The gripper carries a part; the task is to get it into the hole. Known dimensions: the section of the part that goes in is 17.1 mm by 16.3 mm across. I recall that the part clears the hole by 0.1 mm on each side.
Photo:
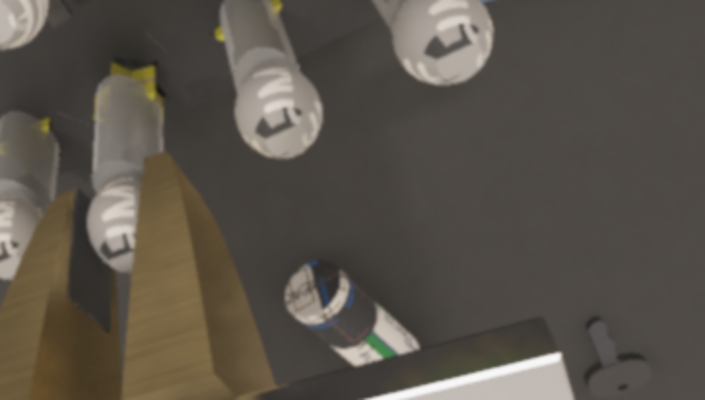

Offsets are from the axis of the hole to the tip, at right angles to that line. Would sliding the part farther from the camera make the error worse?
No

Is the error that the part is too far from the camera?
No

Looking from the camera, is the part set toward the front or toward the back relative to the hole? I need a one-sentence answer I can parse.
It is set toward the front.

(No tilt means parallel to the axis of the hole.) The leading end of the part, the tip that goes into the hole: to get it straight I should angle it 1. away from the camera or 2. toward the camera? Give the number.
1

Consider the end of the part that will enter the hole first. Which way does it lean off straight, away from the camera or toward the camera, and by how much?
Toward the camera, 7°

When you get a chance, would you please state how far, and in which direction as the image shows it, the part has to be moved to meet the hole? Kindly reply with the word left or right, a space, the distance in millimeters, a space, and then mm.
right 1.0 mm

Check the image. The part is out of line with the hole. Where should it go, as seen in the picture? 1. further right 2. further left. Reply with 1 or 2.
1
